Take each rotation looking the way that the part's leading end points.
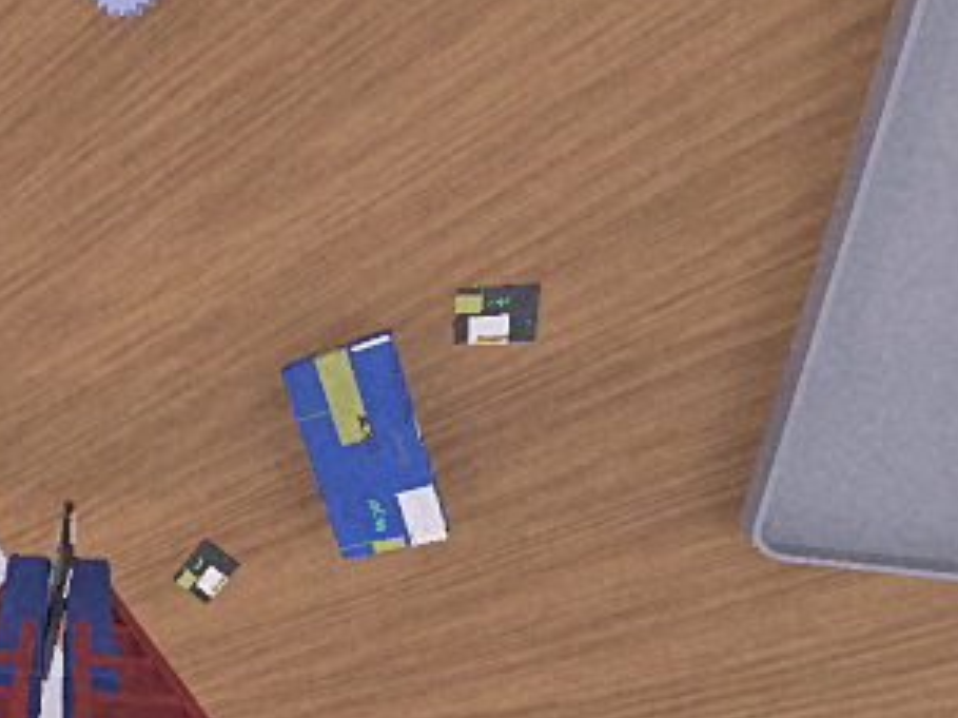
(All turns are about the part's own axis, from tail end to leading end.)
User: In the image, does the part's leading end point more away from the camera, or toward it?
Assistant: Away
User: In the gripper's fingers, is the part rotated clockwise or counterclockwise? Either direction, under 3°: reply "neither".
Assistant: Clockwise
